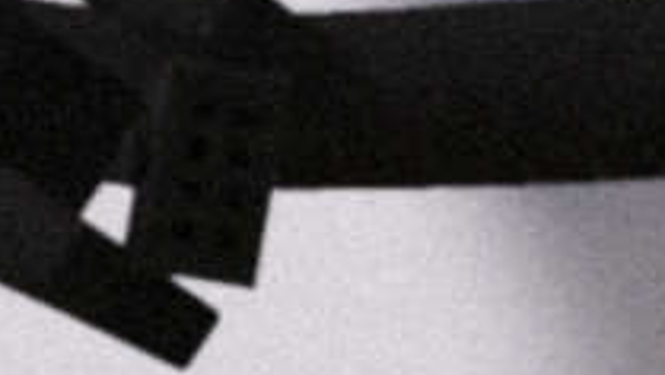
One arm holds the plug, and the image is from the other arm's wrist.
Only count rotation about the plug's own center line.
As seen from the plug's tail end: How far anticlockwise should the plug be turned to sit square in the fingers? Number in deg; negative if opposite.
24
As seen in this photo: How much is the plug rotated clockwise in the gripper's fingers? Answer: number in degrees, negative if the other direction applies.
-24
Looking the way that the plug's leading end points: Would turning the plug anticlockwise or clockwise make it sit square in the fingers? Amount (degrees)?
Anticlockwise, 24°
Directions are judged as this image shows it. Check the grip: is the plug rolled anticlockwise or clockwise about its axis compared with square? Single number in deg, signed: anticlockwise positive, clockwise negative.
24
